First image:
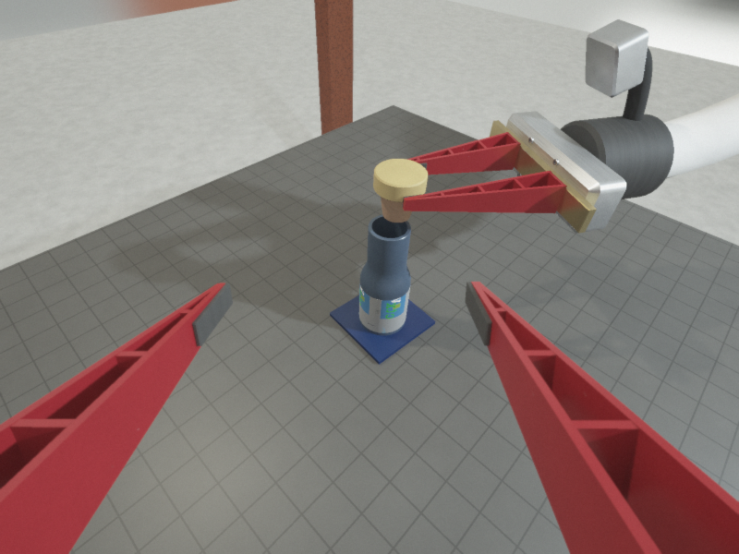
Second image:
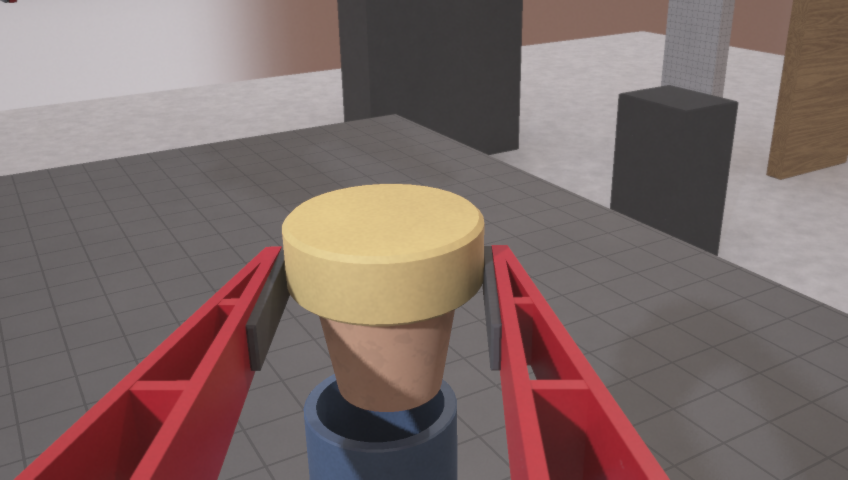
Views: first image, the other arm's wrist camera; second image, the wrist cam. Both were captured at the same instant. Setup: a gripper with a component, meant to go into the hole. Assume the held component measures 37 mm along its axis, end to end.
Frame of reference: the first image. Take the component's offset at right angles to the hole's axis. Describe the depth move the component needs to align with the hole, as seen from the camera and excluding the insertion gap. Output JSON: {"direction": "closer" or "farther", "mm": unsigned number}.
{"direction": "closer", "mm": 4.6}
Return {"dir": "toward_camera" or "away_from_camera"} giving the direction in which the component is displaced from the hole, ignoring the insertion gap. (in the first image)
{"dir": "away_from_camera"}
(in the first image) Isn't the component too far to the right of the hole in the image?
Yes
